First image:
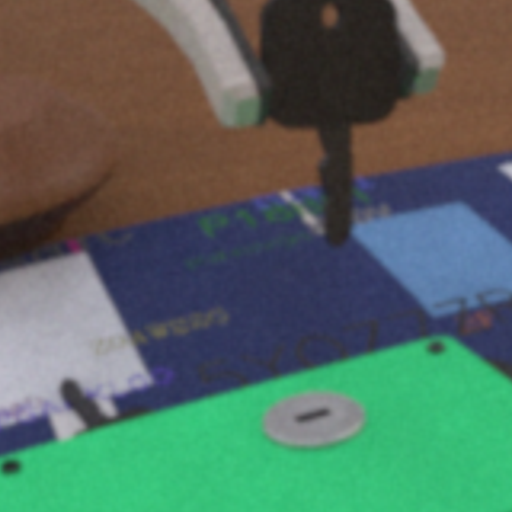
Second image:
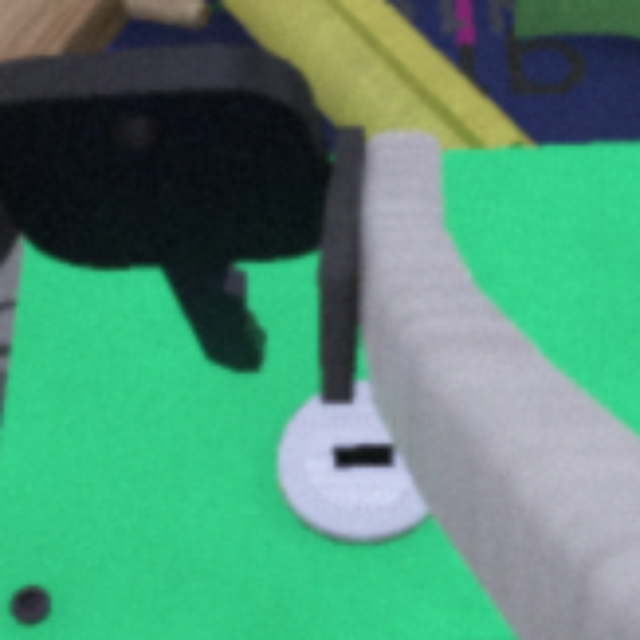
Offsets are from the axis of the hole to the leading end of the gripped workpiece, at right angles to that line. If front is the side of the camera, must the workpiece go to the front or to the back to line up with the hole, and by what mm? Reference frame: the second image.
To the back, 3.1 mm.

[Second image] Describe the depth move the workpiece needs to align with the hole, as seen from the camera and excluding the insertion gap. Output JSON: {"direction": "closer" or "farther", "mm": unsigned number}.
{"direction": "farther", "mm": 3.1}

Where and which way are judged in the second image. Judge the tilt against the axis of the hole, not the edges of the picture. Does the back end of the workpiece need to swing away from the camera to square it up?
Yes

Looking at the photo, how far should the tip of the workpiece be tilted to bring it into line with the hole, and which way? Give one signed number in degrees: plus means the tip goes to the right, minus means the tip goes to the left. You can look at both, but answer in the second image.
-5°

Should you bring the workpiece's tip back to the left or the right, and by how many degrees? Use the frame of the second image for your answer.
The left, 5°

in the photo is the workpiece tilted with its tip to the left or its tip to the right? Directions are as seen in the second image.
right

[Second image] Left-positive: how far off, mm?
9.3 mm

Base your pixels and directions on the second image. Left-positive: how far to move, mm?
-9.3 mm

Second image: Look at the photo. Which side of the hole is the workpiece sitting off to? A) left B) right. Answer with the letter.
A
